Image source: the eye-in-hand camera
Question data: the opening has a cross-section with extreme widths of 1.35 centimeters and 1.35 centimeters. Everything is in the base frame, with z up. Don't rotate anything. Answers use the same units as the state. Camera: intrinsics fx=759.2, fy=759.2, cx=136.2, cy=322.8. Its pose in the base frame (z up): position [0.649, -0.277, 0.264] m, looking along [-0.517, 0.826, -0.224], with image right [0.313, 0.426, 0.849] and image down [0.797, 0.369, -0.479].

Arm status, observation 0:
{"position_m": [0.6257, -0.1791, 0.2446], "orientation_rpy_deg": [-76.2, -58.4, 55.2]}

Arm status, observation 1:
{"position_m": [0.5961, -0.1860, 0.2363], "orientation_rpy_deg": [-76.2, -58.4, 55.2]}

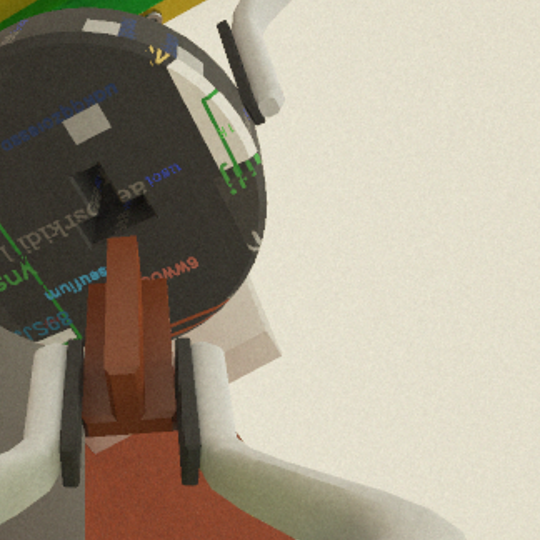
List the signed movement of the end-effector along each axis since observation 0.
[-0.0296, -0.0069, -0.0083]
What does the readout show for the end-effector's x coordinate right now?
0.5961
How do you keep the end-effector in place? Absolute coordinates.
[0.5961, -0.1860, 0.2363]
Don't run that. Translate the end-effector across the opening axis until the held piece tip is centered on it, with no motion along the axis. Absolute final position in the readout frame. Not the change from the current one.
[0.5934, -0.1898, 0.2328]
